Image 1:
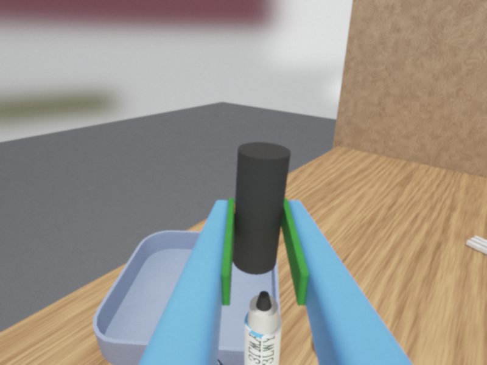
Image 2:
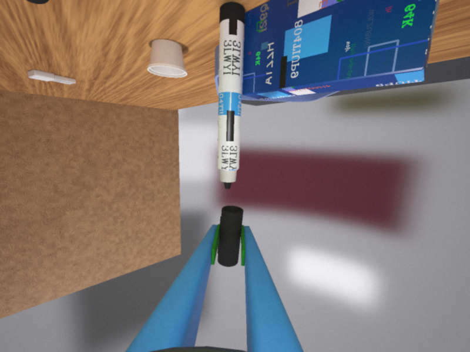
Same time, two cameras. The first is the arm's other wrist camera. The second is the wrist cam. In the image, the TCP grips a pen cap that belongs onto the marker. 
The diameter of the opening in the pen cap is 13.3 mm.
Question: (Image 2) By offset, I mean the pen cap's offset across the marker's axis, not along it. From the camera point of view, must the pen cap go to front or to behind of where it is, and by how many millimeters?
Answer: To front, 1 mm
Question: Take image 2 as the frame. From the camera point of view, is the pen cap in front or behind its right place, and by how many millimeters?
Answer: Behind, 1 mm
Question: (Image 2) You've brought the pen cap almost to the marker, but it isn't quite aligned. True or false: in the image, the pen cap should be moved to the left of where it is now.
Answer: True
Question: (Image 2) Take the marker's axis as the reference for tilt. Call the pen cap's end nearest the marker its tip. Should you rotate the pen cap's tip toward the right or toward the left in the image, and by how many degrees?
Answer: Toward the left, 3°
